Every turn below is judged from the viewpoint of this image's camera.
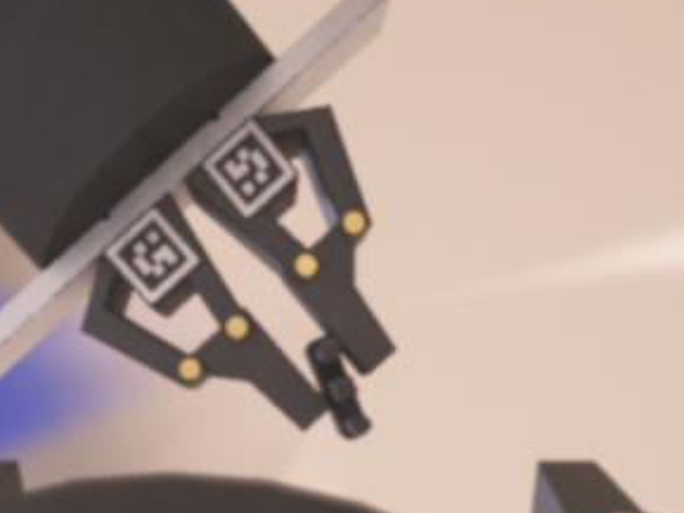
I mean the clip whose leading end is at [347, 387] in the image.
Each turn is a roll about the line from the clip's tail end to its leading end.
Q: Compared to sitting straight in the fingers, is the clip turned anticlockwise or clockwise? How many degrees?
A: 18.1° clockwise
